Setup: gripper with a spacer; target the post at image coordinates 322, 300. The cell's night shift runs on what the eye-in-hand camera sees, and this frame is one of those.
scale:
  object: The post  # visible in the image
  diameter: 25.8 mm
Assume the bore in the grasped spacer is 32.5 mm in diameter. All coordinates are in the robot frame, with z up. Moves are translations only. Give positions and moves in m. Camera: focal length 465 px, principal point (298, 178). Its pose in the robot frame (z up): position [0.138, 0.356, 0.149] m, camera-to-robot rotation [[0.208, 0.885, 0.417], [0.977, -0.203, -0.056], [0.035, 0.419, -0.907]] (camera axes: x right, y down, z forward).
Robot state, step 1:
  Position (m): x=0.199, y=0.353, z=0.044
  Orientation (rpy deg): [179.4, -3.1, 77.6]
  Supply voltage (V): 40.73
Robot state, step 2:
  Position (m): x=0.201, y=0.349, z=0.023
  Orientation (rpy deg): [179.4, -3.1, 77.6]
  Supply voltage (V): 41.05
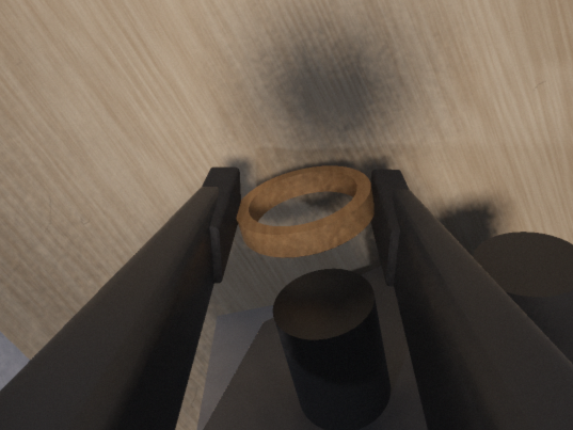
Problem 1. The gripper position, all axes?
x=0.201, y=0.349, z=0.023
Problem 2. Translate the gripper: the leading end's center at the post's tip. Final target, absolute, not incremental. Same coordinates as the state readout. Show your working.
Now at x=0.201, y=0.349, z=0.023
Move by x=0.008, y=0.001, z=0.028
x: 0.201 + 0.008 = 0.209
y: 0.349 + 0.001 = 0.350
z: 0.023 + 0.028 = 0.051
=> x=0.209, y=0.350, z=0.051
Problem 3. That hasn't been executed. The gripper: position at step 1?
x=0.199, y=0.353, z=0.044
